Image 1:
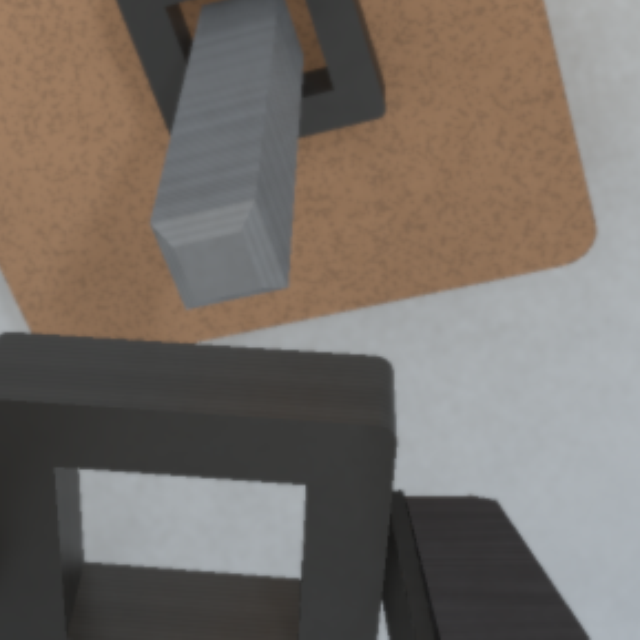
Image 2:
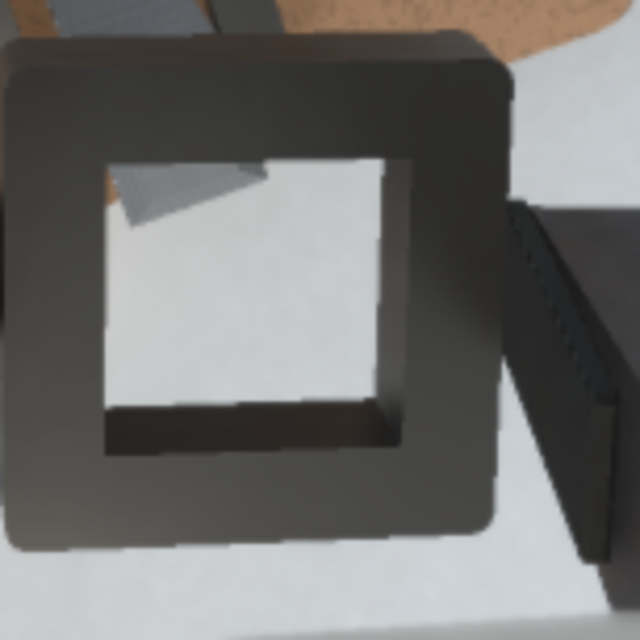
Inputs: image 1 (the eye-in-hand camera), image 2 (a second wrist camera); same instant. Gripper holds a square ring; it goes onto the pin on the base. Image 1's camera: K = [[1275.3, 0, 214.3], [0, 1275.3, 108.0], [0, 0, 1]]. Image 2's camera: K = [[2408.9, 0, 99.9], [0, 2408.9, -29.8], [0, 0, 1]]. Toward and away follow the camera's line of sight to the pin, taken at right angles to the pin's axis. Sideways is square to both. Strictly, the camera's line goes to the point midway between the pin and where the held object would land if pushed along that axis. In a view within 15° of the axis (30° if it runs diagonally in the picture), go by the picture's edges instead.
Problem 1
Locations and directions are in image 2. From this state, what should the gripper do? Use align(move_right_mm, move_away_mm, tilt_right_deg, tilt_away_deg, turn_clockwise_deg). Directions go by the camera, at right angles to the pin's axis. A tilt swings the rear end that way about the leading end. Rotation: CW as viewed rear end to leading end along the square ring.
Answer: align(0.3, 0.5, 0, 0, -19)
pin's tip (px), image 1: [217, 268]
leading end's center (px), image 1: [191, 489]
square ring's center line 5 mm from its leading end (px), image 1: [184, 539]
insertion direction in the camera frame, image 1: [0.09, -0.48, 0.87]
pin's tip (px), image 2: [180, 144]
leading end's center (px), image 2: [236, 266]
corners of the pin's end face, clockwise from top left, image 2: [121, 117], [210, 85], [239, 171], [151, 202]
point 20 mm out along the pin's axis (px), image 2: [222, 228]
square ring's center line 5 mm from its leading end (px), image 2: [250, 294]
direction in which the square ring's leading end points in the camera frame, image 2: [-0.10, -0.21, 0.97]
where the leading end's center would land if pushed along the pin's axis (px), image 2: [174, 139]
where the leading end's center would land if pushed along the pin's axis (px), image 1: [222, 271]
